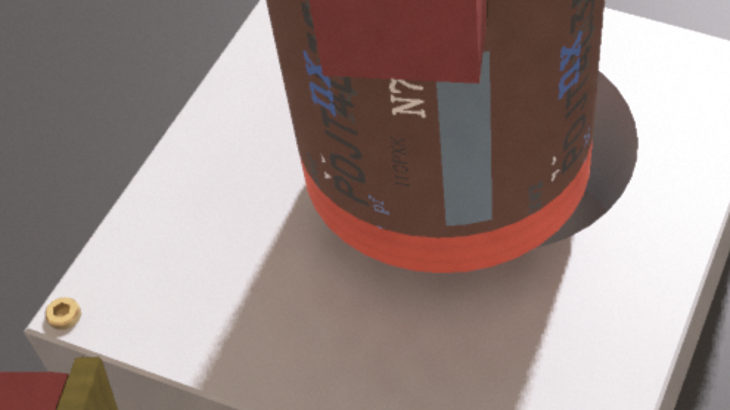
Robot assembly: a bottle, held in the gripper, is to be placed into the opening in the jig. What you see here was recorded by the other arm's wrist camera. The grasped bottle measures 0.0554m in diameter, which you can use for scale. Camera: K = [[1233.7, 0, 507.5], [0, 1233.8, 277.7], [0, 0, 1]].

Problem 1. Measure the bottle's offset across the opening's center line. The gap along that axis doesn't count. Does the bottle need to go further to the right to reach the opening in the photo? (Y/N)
Y

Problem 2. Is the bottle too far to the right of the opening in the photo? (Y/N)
N

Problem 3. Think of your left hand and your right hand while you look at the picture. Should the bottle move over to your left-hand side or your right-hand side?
It should move over to the right-hand side.

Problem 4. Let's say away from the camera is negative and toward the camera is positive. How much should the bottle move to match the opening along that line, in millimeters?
-12.0 mm
